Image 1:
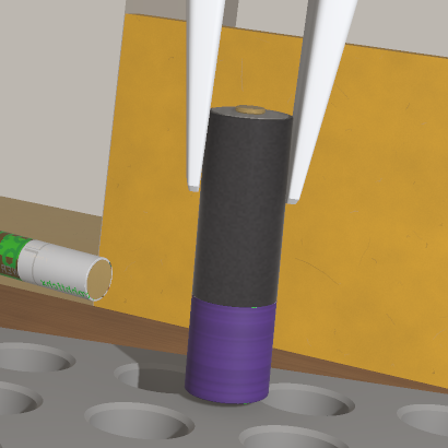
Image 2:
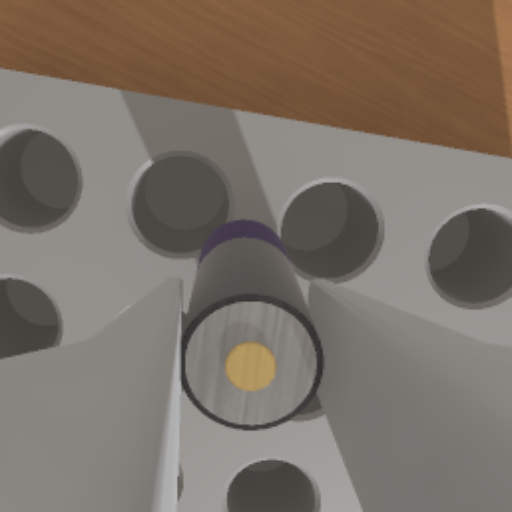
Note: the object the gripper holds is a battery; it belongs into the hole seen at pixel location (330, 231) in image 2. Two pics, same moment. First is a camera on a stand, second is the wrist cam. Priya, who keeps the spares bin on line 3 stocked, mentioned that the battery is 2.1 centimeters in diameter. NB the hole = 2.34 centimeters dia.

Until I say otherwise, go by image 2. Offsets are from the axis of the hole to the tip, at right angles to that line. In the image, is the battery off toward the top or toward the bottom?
Bottom
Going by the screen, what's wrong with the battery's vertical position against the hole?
It's low
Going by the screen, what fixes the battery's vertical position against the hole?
Bring it higher
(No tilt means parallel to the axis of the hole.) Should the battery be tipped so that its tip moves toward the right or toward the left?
Its tip should move toward the left.
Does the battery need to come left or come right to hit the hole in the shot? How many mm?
Right, 20.7 mm
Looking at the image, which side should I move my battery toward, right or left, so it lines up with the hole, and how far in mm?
Right, 20.7 mm
